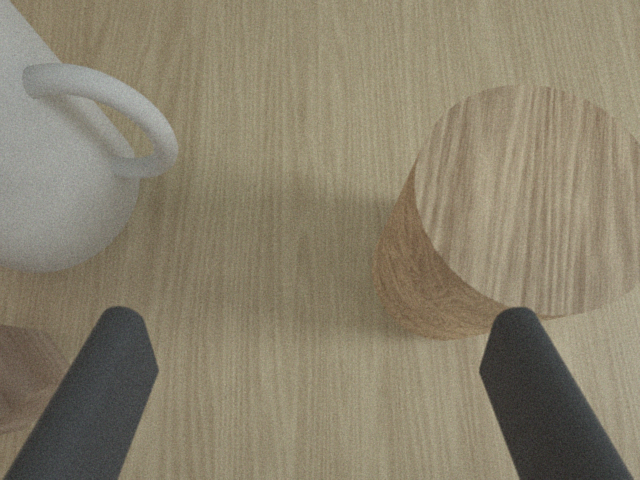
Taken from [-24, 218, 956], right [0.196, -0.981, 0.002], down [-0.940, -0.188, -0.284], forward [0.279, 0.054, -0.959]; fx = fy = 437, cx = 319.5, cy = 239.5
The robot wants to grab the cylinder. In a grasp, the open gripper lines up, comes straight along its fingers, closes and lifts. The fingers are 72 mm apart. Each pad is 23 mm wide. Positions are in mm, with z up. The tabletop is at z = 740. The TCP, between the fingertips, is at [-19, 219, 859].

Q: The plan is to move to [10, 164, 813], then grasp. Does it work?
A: No.

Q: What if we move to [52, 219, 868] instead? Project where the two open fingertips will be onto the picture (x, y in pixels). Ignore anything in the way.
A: [228, 46] and [525, 46]

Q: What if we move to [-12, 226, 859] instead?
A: [132, 306] and [457, 306]
